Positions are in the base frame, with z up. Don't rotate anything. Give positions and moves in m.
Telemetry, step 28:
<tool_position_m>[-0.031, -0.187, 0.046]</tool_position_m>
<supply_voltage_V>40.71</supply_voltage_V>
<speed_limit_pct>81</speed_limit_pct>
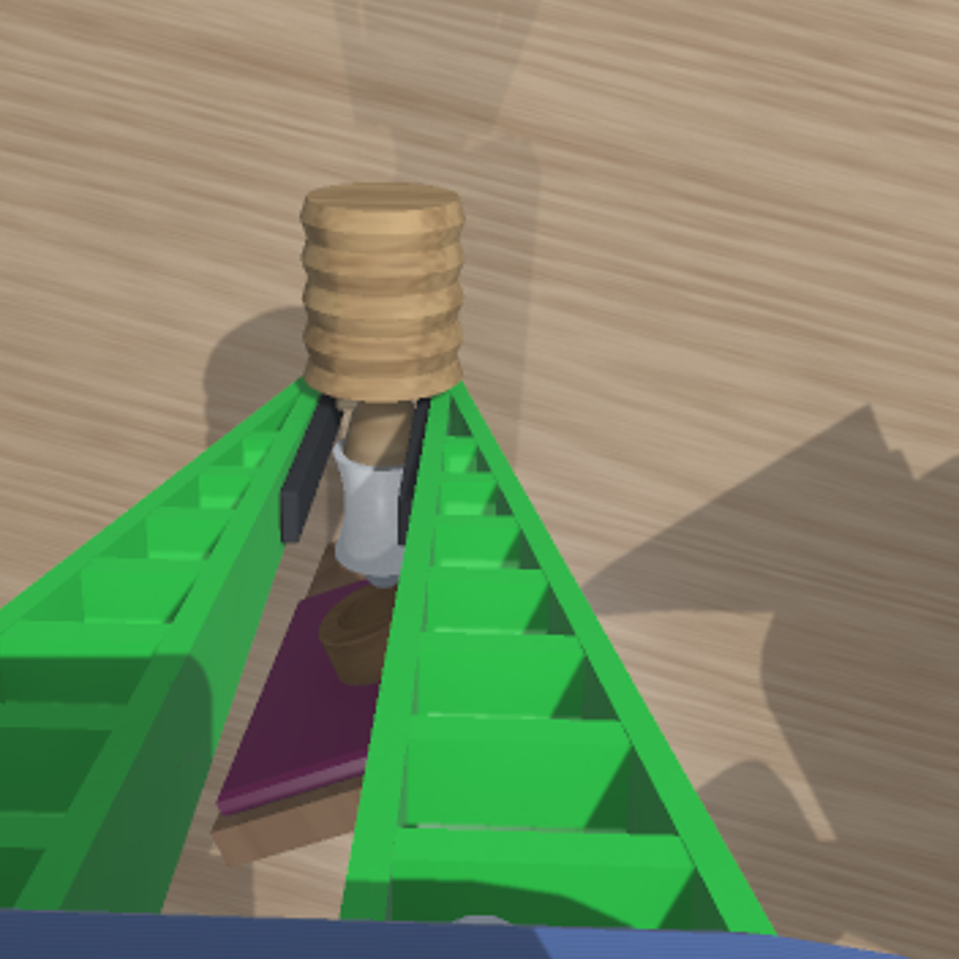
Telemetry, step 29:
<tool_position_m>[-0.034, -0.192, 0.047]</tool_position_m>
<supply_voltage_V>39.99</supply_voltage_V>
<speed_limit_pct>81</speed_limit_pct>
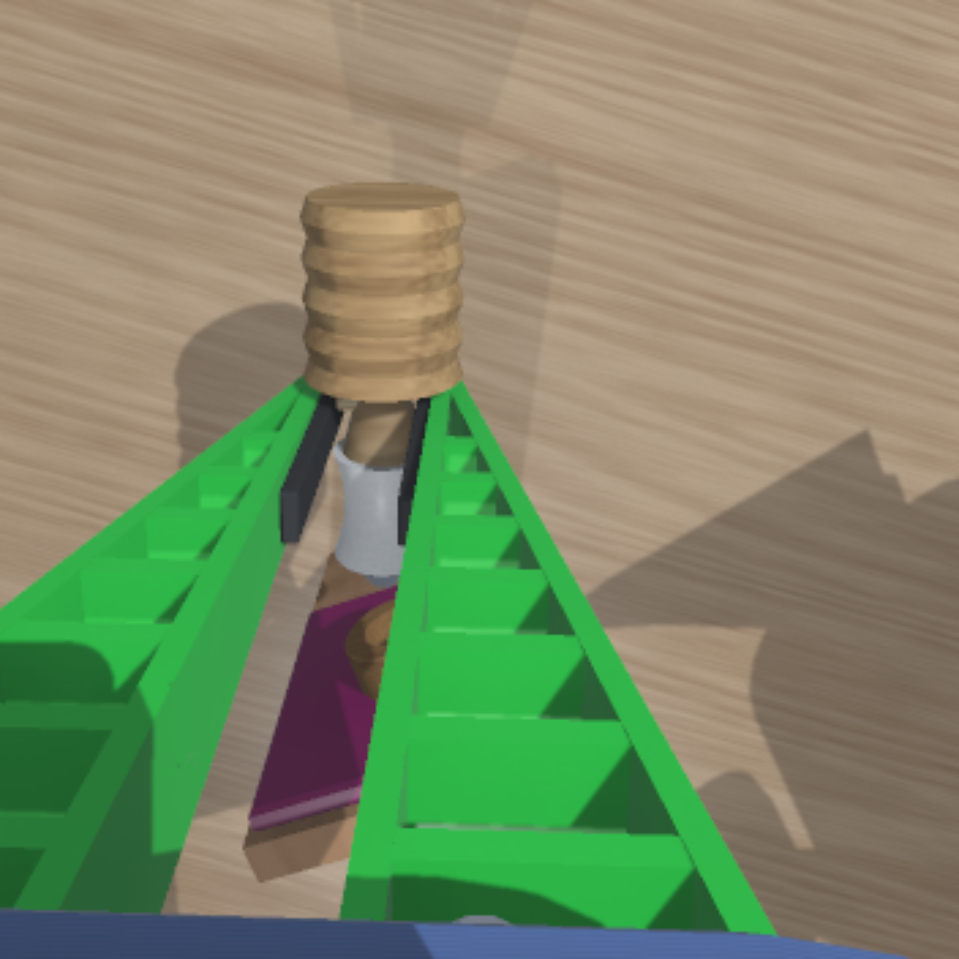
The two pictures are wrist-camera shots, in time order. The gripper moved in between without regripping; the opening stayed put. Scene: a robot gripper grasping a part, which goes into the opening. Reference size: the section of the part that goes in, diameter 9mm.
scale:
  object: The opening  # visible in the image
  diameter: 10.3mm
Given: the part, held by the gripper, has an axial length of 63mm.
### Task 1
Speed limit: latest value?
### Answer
81%

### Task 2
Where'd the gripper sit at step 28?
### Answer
[-0.031, -0.187, 0.046]

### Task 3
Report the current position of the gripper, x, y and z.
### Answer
[-0.034, -0.192, 0.047]

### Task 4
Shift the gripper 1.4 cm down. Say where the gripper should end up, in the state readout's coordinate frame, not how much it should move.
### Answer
[-0.034, -0.192, 0.033]
